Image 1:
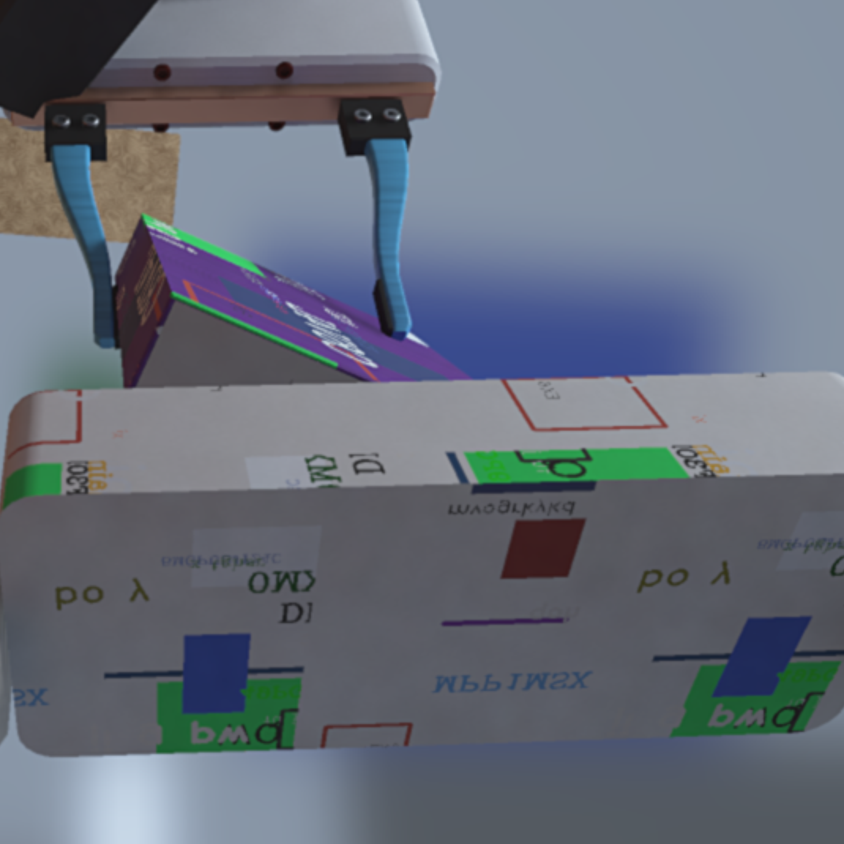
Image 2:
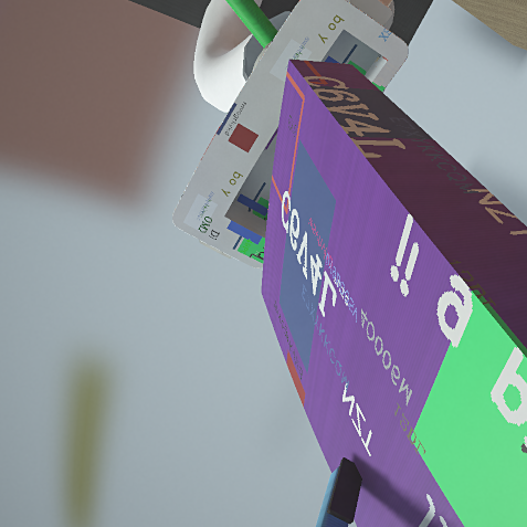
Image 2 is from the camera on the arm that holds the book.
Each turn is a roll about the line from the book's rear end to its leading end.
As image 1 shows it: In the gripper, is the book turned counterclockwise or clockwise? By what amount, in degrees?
Clockwise, 25°
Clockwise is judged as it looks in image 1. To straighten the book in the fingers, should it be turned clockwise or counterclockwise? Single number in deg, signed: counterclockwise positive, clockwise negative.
25
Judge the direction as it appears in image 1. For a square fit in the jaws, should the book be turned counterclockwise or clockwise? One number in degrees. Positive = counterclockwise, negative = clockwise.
25
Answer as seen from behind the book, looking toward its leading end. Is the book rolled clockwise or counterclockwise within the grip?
Counterclockwise
